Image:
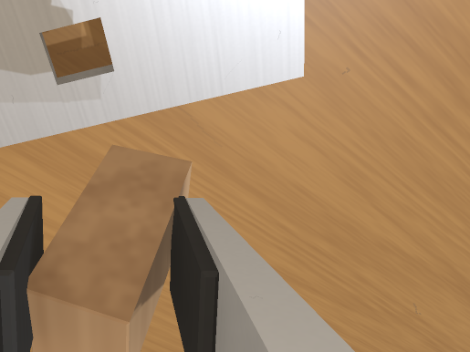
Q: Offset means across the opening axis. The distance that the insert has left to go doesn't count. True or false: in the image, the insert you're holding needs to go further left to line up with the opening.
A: True
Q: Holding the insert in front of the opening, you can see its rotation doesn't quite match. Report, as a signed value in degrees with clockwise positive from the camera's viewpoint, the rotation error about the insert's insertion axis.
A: +12 degrees
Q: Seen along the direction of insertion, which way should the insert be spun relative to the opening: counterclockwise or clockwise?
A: It should be spun counterclockwise.
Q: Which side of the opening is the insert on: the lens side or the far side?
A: the far side
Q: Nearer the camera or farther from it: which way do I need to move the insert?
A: Nearer the camera.
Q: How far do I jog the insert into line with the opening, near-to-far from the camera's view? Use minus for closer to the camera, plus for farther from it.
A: -8 mm
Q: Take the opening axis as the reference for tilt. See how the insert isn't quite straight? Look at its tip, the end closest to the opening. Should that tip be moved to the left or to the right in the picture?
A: Left
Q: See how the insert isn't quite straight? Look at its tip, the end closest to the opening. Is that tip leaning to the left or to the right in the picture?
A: Right
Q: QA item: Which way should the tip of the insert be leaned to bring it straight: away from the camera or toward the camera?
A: The tip should be leaned 5° toward the camera.
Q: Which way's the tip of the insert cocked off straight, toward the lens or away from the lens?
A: Away
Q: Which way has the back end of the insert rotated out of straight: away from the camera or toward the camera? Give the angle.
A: Toward the camera, 5°
